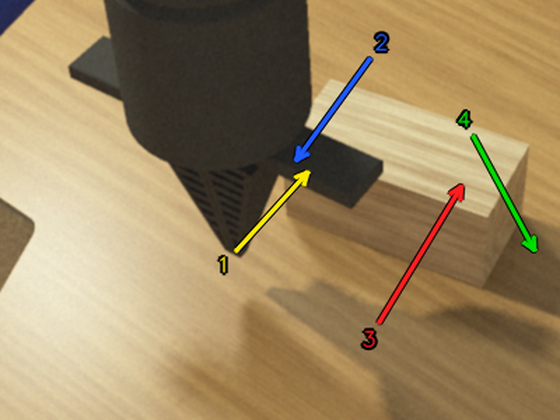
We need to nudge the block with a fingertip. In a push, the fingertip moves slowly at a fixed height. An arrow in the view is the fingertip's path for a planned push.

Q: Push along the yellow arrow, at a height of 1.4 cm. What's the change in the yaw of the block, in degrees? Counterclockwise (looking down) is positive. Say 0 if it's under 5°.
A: -17
